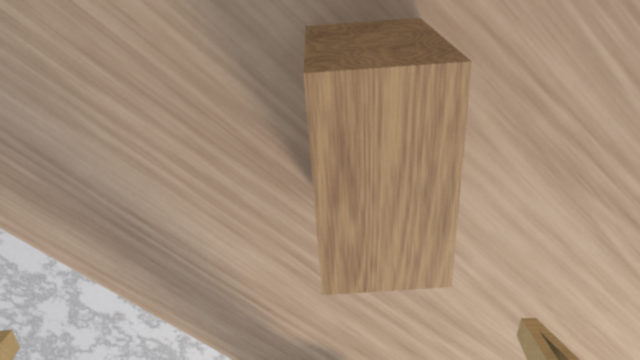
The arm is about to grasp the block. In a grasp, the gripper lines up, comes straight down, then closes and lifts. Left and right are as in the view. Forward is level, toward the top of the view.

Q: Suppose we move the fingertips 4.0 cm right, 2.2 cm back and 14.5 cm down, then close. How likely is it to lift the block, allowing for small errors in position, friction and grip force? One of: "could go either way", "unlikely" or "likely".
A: likely

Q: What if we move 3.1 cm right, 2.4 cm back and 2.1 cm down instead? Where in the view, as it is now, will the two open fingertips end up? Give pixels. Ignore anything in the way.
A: (207, 338) and (586, 329)
